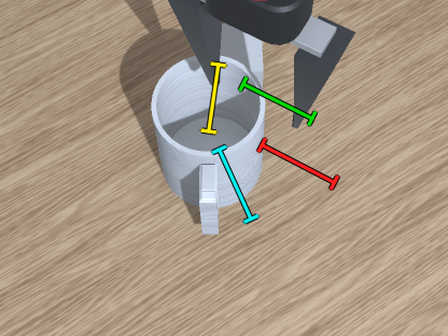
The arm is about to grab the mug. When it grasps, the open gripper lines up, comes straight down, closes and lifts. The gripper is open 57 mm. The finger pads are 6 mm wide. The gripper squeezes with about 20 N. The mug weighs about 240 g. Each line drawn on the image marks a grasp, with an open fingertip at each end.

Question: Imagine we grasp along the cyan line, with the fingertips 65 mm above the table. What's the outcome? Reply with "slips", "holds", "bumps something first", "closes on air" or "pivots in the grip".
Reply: holds
